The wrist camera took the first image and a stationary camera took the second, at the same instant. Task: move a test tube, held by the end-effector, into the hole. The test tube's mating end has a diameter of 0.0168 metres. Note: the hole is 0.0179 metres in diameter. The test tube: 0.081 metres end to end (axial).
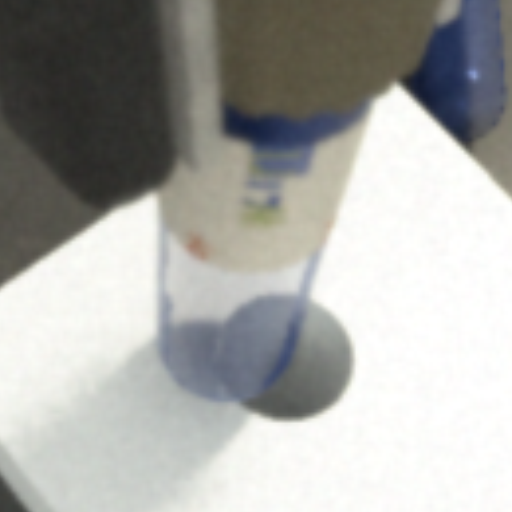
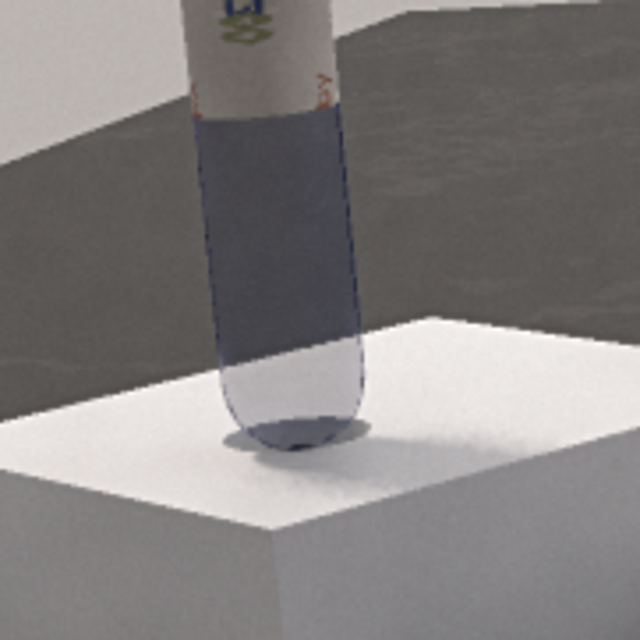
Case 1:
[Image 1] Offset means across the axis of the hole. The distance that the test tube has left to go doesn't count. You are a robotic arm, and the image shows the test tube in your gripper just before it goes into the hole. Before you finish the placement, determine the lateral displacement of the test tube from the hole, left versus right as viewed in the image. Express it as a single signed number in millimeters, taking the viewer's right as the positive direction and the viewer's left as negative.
-7.8 mm
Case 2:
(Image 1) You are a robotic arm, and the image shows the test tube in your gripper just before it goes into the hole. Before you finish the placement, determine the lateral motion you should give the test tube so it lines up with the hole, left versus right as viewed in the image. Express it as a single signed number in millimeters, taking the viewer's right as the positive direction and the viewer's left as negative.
+7.8 mm
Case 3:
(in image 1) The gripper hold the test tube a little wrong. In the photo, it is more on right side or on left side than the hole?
Left side
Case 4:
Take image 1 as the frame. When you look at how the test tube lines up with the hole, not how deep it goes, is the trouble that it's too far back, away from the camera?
No
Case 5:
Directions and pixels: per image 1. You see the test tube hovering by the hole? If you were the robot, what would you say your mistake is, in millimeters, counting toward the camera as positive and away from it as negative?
+2.4 mm
